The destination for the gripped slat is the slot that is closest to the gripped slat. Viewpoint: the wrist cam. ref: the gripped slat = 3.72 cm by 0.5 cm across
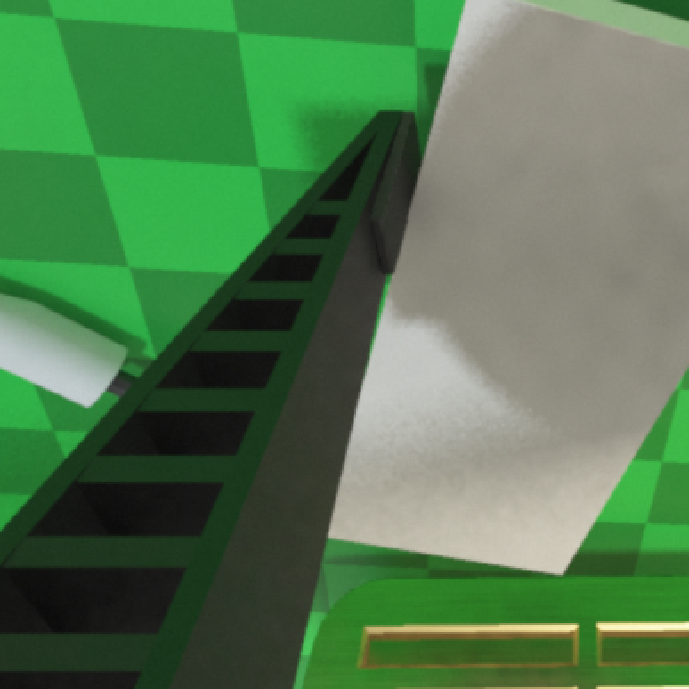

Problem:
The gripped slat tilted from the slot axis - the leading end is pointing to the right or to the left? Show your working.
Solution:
Leading end at (447, 540)
50 mm back along its center line: (532, 342)
If it were straight, that would be at (404, 327)
The difference has a component of 121.2 px to the right
At about 8.32 px/mm, that's 121.2 / 8.32 = 14.6 mm
Its back end leans asin(14.6 / 50) = 17° that way, so its leading end points to the left
Answer: Left
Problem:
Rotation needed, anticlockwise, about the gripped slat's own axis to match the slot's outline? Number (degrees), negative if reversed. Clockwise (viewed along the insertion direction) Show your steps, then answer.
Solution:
Across its leading end, its midline runs from (326, 520) to (562, 559)
Matched to the slot, that would run from (326, 521) to (562, 558)
So it's rolled about 1° clockwise
Answer: 1
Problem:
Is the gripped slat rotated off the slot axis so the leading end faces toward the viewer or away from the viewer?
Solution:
Away
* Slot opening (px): (469, 646)
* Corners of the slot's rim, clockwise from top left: (367, 630), (574, 628), (573, 661), (361, 663)
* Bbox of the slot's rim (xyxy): [361, 628, 574, 663]
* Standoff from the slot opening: 36.5 mm
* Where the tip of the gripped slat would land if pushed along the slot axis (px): (468, 646)
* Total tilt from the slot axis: 18 degrees
